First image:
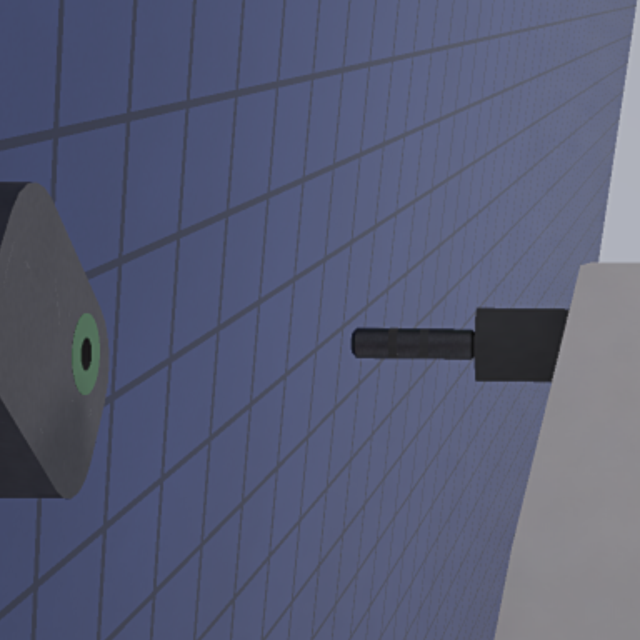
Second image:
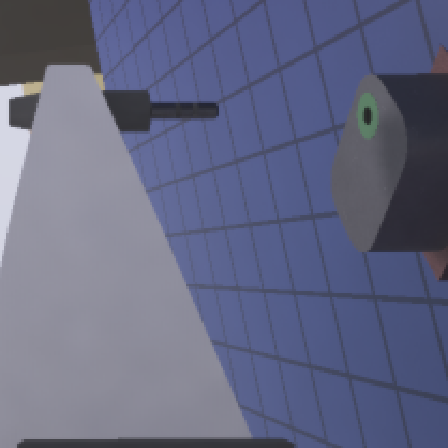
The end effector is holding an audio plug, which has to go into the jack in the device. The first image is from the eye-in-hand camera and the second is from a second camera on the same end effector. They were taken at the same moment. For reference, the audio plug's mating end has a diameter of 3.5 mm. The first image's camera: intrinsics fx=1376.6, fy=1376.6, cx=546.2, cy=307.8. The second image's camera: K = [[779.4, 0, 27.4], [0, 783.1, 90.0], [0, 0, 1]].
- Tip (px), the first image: (352, 343)
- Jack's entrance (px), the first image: (85, 354)
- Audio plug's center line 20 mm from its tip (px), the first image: (529, 345)
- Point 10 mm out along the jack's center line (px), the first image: (175, 355)
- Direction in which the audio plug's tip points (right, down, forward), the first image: [-1.00, -0.01, 0.00]
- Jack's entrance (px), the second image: (367, 115)
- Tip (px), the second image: (217, 110)
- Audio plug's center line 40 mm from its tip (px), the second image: (17, 112)
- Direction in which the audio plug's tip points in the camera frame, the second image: [1.00, -0.01, 0.02]
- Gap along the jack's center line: 2.97 cm
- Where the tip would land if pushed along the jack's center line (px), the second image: (364, 109)
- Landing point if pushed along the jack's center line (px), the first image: (89, 339)

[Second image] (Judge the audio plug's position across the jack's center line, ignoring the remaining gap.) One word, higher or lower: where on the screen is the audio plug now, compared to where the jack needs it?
higher

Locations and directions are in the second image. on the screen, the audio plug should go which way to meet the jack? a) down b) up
a

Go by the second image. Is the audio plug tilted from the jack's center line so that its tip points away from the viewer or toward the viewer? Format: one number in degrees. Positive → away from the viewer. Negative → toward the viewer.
0

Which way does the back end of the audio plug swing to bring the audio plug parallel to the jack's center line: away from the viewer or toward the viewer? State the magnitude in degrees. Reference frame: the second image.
0°

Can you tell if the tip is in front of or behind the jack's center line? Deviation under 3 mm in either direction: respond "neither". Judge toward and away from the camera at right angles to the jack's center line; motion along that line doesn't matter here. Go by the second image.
neither

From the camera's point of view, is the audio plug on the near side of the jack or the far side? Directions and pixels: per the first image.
The far side.
